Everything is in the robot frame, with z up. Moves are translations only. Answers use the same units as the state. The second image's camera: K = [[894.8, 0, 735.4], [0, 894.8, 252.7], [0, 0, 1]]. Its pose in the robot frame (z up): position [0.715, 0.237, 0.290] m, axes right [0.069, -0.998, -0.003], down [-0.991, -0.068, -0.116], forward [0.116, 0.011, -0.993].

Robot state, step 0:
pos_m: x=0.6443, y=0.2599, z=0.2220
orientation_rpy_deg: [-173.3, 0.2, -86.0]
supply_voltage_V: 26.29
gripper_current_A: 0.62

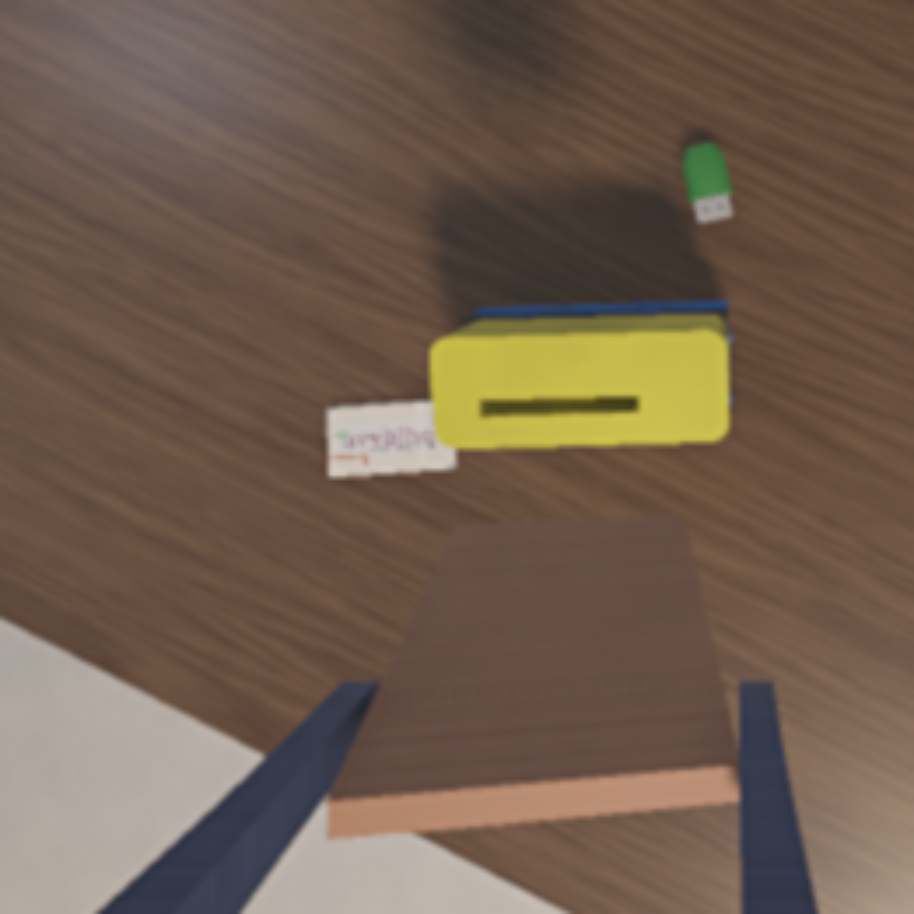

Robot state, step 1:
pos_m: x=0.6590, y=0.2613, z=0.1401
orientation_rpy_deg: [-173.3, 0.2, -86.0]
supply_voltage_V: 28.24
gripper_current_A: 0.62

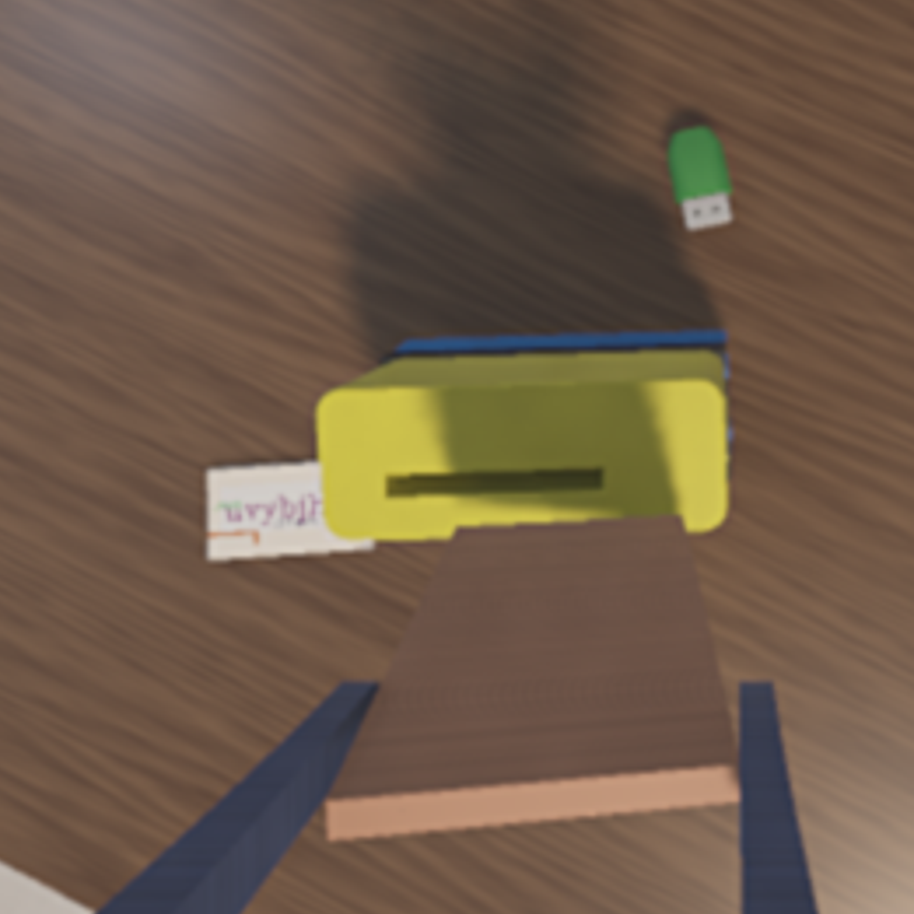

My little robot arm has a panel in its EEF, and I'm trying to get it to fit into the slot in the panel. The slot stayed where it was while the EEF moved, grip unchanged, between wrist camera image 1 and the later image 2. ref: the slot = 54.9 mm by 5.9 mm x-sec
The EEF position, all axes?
x=0.6590, y=0.2613, z=0.1401
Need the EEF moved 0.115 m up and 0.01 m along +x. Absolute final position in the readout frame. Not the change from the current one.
x=0.6690, y=0.2613, z=0.2551
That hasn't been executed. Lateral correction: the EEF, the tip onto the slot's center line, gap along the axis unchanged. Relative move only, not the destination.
x=0.0080, y=0.0211, z=0.0018
